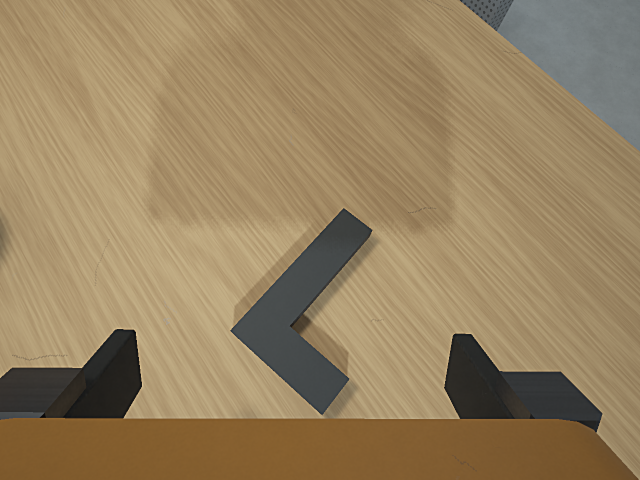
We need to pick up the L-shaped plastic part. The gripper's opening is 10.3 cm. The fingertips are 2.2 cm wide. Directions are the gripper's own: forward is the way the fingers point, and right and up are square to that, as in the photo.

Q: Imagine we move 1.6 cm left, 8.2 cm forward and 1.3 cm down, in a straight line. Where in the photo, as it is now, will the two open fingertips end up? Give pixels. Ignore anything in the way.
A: [172, 286] and [362, 289]

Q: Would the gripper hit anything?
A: Yes.

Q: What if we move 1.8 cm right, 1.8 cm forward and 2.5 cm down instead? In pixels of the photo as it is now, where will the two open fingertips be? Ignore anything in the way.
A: [211, 383] and [466, 384]

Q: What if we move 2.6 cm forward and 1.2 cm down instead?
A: [169, 344] and [421, 347]
